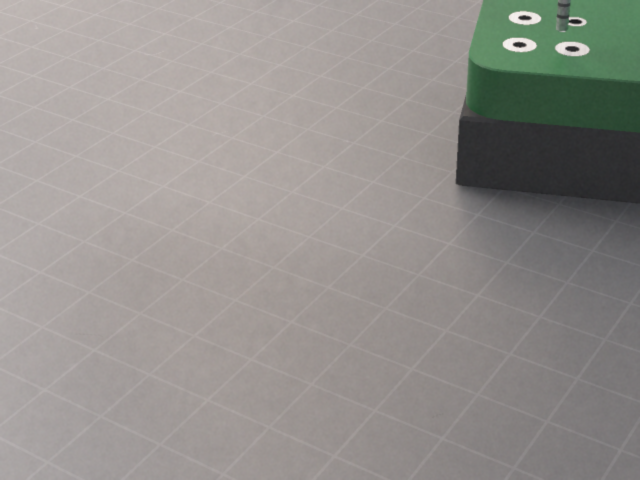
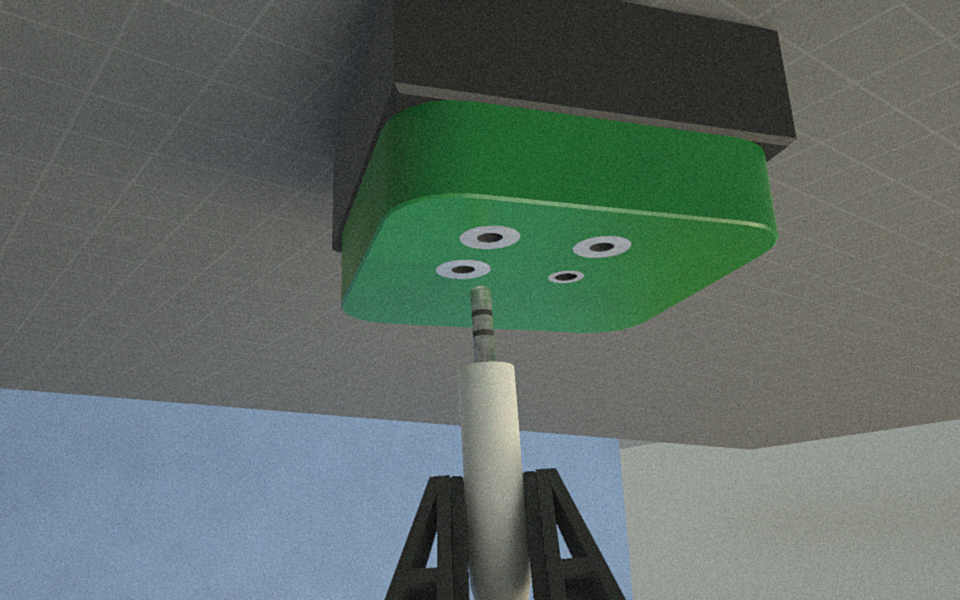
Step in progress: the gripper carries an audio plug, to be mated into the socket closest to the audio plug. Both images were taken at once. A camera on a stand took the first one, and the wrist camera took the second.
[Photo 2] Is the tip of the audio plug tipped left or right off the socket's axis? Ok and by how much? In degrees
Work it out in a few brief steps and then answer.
Tip at (480, 288)
30 mm back along its center line: (492, 467)
If it were straight, that would be at (487, 467)
The difference has a component of 4.9 px right
At about 6.31 px/mm, that's 4.9 / 6.31 = 0.8 mm
Its back end leans asin(0.8 / 30) = 2° that way, so its tip points left
Answer: left, 2°
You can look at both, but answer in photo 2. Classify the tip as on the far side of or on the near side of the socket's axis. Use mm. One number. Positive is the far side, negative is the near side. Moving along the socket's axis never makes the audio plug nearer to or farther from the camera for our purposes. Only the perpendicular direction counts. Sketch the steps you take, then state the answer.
Photo 2: tip at (480, 288), socket at (463, 269)
Photo 1: tip at (561, 30), socket at (572, 49)
Let g be the gap along the axis, d the offset away from photo 2's camera, and s the offset to the right in photo 2
s ≈ 2.8 mm
In photo 2 it looks 3.3 mm out along the axis: 0.94 g + 0.34 d = 3.3
In photo 1 it looks -3.5 mm across the axis (right is positive): 0.95 d - 0.3 s = -3.5
Solving: g = 4.5 mm, d = -2.8 mm
Answer: -2.8
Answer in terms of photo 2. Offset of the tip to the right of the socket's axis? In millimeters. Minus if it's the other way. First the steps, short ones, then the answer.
Tip at (480, 288), socket at (463, 269)
Gap along the axis ≈ 4.6 mm
Pushed straight in, it lands at (479, 263)
Its miss has a component of 16.1 px right
Scale that way ≈ 5.76 px/mm
Offset = 16.1 / 5.76 = 2.8 mm
Answer: 2.8
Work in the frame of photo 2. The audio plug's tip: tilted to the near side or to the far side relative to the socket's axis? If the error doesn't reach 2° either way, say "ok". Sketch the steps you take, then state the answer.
If it were straight, the audio plug would be seen about 71° from end-on
It's seen about 71° from end-on
Its back end leans 71 - 71 = 0°
Answer: ok
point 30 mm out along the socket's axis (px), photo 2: (469, 441)
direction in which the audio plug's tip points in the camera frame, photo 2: [-0.06, -0.95, 0.32]
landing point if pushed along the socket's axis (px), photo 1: (560, 45)
